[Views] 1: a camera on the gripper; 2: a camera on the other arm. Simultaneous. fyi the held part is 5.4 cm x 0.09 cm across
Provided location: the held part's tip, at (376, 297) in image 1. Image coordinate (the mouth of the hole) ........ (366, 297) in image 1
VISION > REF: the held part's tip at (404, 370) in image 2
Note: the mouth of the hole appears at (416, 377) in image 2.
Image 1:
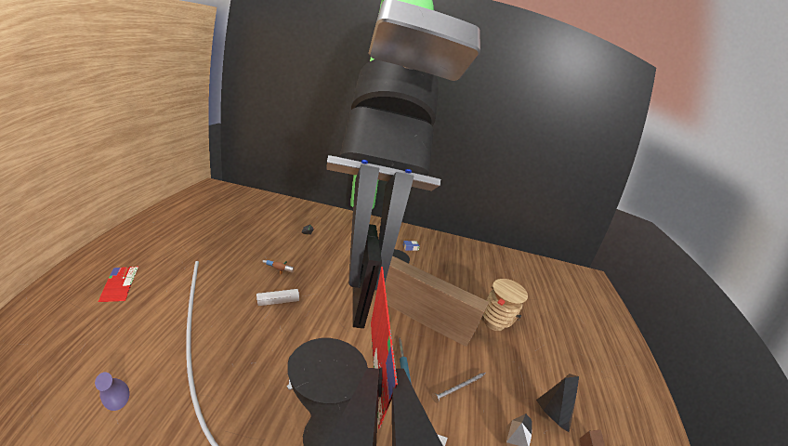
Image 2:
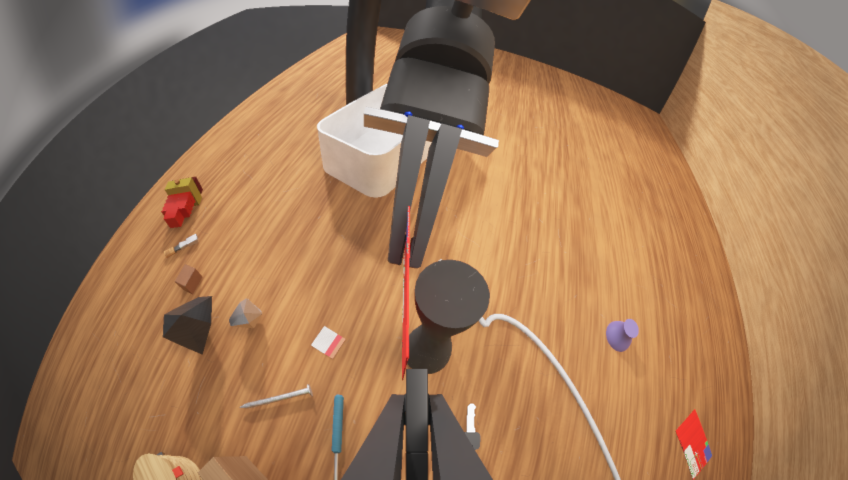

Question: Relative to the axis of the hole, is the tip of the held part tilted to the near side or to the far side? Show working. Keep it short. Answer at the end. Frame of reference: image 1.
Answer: If it were straight, the held part would be seen about 39° from end-on
It's seen about 43° from end-on
Its tail end leans 43 - 39 = 4° to the far side, so its tip points to the near side
Final answer: near side

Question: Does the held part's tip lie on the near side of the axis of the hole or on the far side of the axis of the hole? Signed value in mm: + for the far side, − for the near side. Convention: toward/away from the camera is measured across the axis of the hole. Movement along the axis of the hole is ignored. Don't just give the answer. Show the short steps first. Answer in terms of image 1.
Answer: Image 1: tip at (376, 297), hole at (366, 297)
Image 2: tip at (404, 370), hole at (416, 377)
Let g be the gap along the axis, d the offset away from image 1's camera, and s the offset to the right in image 1
s ≈ 7.0 mm
In image 1 it looks 0.3 mm out along the axis: 0.62 g + 0.78 d - 0.02 s = 0.3
In image 2 it looks 3.6 mm out along the axis: 0.99 g - 0.12 d + 0.03 s = 3.6
Solving: g = 3.2 mm, d = -2.0 mm
Final answer: -2.0

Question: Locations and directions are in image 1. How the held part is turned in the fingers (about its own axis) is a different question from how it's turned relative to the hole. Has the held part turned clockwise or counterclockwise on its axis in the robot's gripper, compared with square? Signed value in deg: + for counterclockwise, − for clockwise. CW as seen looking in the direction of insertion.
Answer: -9

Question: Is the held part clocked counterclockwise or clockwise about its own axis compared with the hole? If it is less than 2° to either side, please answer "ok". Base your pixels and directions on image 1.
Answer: counterclockwise

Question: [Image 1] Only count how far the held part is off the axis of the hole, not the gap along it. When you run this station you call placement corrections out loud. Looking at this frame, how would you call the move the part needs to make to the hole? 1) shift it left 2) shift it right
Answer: 1

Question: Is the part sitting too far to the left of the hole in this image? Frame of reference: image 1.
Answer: No
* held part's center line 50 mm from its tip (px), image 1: (381, 354)
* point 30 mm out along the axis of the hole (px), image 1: (368, 326)
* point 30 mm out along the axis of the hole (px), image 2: (416, 323)
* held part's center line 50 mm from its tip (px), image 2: (405, 284)
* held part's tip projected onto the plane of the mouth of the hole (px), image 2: (404, 376)
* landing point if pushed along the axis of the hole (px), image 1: (375, 294)

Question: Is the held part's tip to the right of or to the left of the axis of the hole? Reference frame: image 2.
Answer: left

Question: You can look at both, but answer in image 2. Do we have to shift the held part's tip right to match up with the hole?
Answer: yes
